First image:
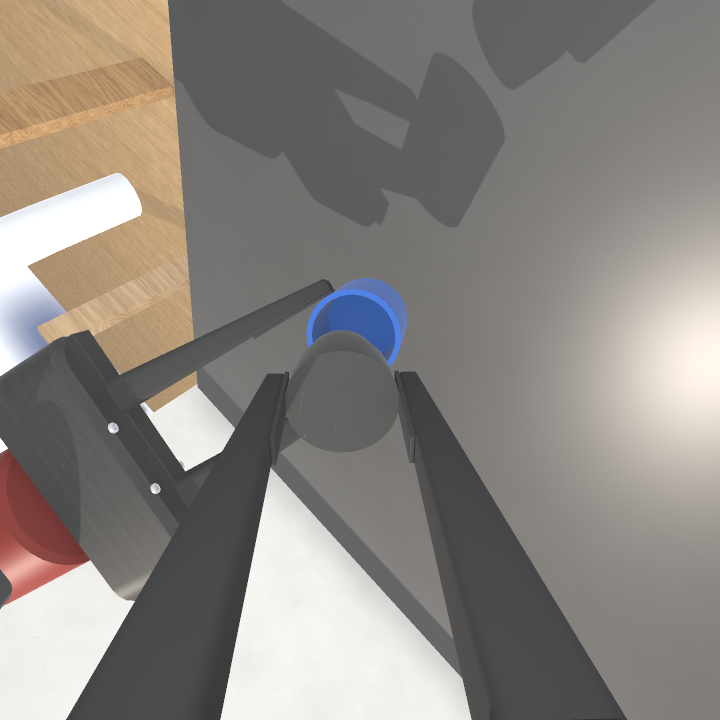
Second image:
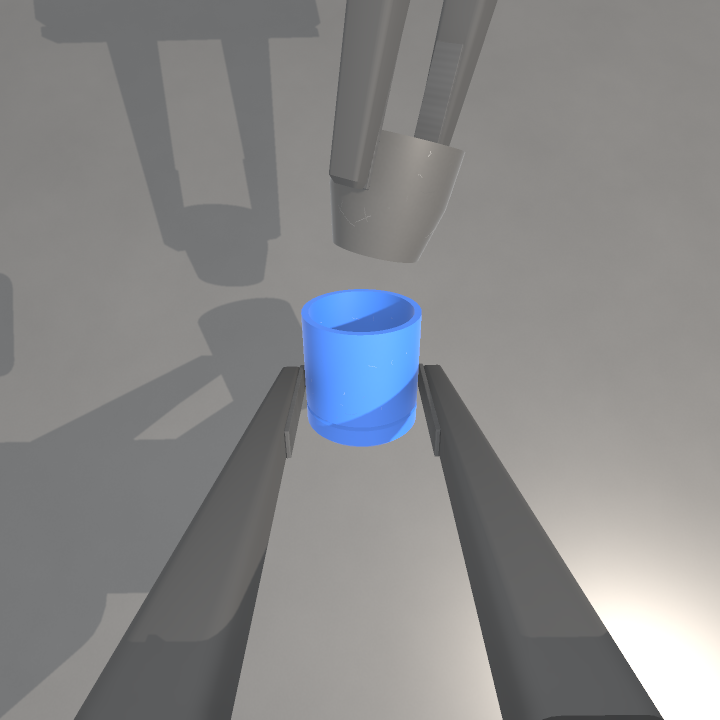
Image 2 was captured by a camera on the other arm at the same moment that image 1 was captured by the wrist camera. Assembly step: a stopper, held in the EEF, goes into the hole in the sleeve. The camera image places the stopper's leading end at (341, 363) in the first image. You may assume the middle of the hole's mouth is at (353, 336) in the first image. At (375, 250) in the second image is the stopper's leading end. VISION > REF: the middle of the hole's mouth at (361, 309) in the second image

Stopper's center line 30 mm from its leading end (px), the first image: (342, 402)
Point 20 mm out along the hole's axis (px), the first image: (343, 349)
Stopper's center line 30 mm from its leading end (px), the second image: (400, 139)
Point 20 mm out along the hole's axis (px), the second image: (361, 246)
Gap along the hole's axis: 20 mm
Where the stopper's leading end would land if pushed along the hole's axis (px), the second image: (374, 313)
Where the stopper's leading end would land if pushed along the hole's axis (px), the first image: (351, 349)
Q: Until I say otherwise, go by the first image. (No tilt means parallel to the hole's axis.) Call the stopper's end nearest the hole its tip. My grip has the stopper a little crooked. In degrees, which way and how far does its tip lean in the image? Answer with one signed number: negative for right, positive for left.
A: 10.9°
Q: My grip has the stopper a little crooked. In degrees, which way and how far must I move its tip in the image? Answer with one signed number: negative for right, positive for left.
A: -10.9°
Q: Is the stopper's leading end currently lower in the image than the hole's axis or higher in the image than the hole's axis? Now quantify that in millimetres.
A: Lower, 5 mm
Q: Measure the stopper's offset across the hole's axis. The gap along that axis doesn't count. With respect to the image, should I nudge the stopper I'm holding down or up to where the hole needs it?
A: up
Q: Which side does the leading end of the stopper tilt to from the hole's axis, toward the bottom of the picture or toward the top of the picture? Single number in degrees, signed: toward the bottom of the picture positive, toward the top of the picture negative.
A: -8.1
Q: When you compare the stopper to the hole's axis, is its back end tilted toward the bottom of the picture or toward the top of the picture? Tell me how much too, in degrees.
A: Down, 8.1°
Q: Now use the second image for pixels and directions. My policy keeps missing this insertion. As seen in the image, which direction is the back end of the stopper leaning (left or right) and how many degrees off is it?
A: Right, 12.4 degrees
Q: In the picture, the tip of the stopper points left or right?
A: left
